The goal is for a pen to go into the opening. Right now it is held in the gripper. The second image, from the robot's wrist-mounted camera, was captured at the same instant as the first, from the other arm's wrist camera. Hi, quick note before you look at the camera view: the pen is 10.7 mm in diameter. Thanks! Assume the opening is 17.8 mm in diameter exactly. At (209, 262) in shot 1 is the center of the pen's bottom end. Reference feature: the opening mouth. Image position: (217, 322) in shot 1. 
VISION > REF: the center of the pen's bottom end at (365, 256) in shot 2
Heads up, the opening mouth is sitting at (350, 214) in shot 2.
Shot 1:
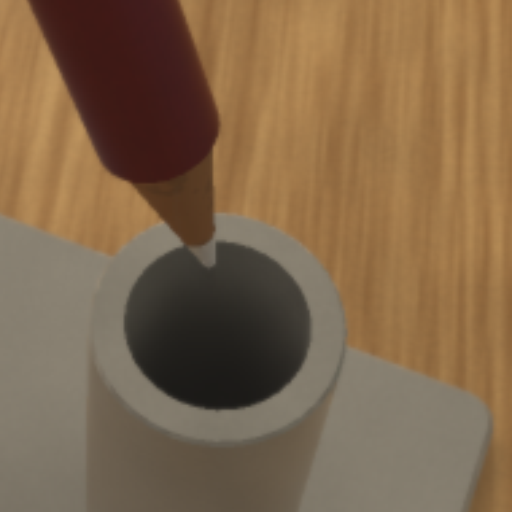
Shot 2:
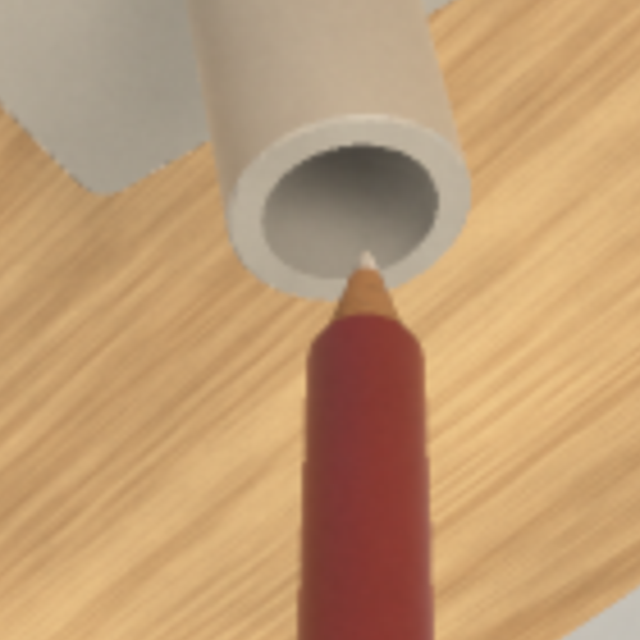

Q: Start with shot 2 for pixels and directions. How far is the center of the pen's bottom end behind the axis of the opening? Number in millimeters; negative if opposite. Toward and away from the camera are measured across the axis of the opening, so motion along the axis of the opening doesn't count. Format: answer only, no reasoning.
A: -2.2
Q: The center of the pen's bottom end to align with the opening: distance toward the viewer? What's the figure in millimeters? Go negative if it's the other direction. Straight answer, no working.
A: -2.2
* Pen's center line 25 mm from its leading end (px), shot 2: (365, 399)
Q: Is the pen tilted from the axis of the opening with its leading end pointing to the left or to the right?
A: Right
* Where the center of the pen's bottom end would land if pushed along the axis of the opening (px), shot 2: (351, 196)
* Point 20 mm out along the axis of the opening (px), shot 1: (234, 216)
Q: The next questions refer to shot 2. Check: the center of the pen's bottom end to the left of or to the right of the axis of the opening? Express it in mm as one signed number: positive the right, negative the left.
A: +0.5
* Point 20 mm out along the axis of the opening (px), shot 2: (384, 362)
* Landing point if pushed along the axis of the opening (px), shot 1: (204, 304)
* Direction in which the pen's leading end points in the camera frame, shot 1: [0.25, 0.63, 0.74]
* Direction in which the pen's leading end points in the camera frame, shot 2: [0.00, -0.66, 0.75]
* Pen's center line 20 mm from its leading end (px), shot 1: (155, 126)
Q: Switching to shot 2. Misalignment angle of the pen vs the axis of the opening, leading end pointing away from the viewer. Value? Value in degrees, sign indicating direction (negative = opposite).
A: +16
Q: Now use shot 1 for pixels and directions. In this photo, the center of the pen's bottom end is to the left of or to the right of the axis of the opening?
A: Left
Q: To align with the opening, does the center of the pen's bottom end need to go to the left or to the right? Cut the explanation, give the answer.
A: Right
